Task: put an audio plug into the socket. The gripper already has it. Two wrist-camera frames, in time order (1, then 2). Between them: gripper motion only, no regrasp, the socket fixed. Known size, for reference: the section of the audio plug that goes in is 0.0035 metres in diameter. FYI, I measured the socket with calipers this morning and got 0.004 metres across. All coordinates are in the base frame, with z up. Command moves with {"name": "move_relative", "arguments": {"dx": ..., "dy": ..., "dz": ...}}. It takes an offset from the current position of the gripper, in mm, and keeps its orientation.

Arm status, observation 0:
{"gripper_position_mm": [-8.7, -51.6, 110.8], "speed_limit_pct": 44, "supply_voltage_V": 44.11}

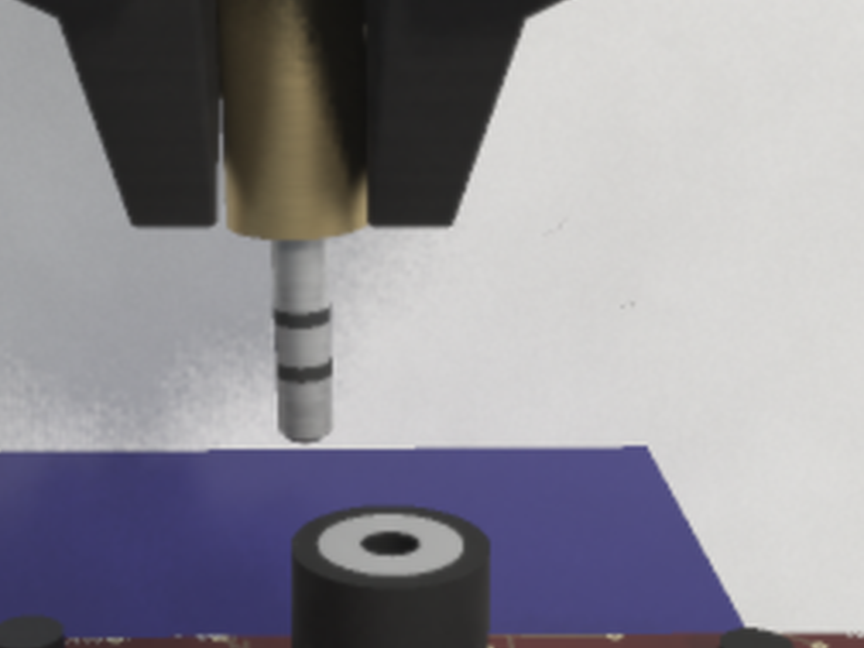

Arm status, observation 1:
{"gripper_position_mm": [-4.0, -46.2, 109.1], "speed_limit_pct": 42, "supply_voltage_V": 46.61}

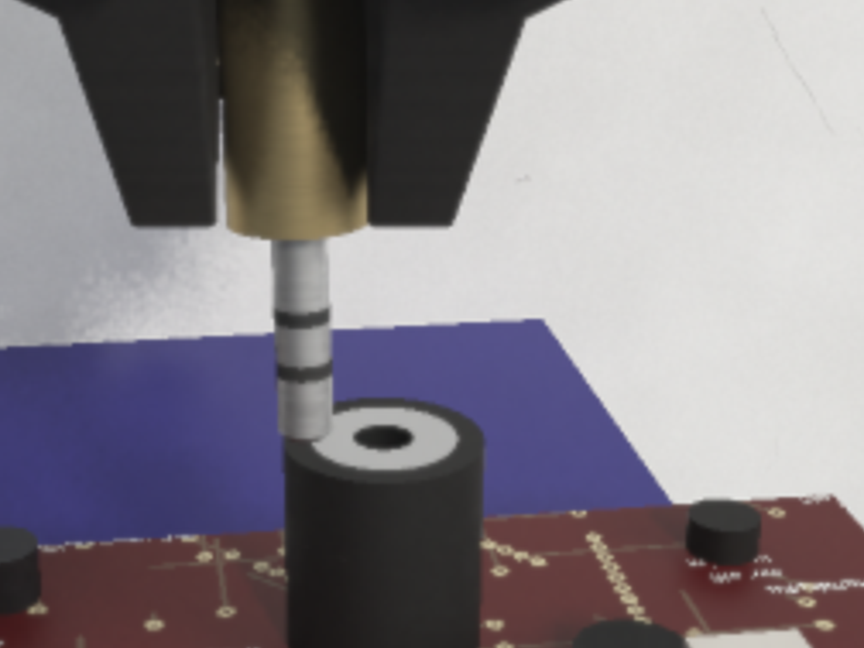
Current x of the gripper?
-4.0

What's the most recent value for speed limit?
42%

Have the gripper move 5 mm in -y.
{"name": "move_relative", "arguments": {"dx": 0.0, "dy": -5.0, "dz": 0.0}}
